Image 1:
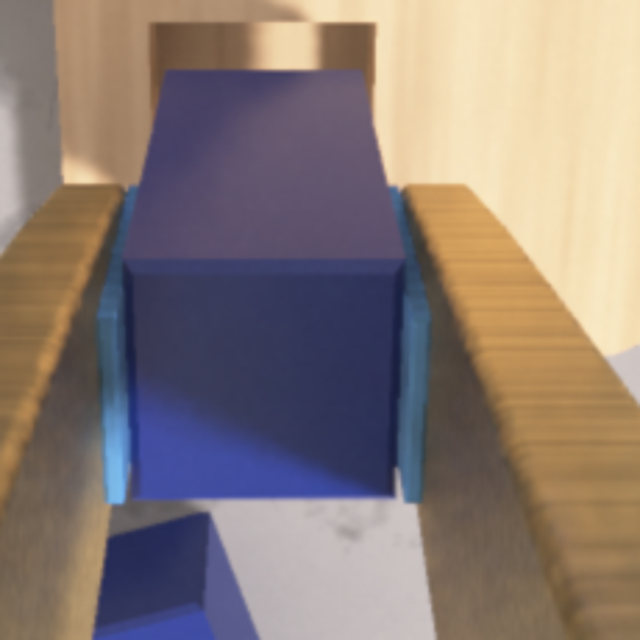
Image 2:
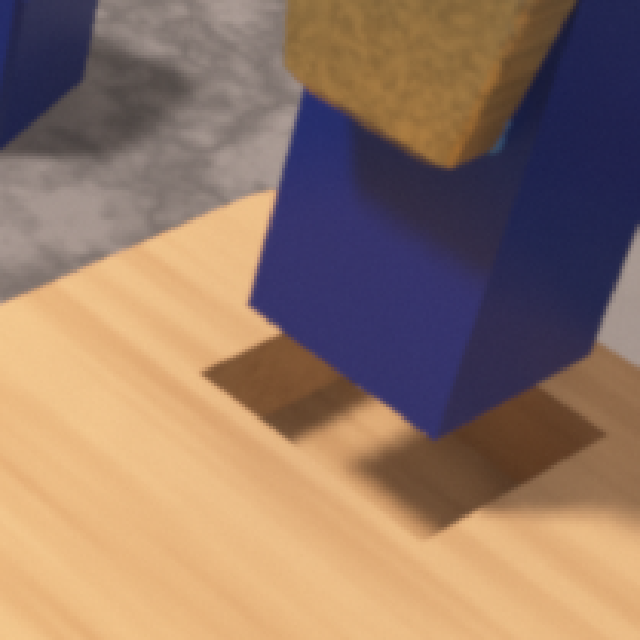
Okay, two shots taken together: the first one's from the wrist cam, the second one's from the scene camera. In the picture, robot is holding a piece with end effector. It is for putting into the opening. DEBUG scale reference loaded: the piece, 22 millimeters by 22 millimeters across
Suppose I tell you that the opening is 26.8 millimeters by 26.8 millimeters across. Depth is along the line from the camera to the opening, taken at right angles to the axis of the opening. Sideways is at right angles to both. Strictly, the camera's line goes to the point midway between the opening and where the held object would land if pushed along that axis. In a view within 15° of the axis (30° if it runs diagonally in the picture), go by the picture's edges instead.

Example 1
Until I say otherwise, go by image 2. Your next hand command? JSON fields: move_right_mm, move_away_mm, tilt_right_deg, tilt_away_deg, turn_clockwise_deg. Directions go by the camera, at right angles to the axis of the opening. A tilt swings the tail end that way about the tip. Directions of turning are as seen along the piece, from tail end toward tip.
{"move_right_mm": 0.7, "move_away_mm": -0.2, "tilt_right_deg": 0, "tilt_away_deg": 0, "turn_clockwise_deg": 0}

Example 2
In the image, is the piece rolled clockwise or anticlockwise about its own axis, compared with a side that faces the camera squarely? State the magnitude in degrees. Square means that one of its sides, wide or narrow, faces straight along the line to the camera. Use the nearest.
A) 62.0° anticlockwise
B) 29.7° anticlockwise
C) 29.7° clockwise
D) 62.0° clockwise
C

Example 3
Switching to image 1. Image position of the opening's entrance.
(262, 130)

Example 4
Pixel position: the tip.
(263, 157)

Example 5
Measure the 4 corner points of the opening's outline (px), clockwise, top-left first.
(148, 22), (376, 22), (370, 232), (154, 232)

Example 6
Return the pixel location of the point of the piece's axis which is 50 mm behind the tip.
(263, 373)

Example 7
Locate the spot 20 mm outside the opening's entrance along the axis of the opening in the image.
(262, 192)

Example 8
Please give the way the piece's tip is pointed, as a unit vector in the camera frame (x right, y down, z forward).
[0.00, -0.35, 0.94]

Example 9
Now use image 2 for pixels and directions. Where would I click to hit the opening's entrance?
(402, 403)

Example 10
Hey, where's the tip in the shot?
(415, 338)

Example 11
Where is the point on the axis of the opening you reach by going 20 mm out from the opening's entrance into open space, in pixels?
(457, 232)

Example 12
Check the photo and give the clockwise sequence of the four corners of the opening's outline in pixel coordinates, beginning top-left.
(198, 372), (385, 282), (609, 434), (422, 542)

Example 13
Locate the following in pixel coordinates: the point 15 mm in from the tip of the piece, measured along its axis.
(456, 206)

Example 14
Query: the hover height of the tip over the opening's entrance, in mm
7.5 mm

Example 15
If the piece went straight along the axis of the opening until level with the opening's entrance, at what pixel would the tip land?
(395, 399)

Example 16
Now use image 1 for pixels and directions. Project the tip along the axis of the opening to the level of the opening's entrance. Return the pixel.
(263, 136)

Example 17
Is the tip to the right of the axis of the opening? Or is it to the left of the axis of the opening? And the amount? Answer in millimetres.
Right, 0.1 mm
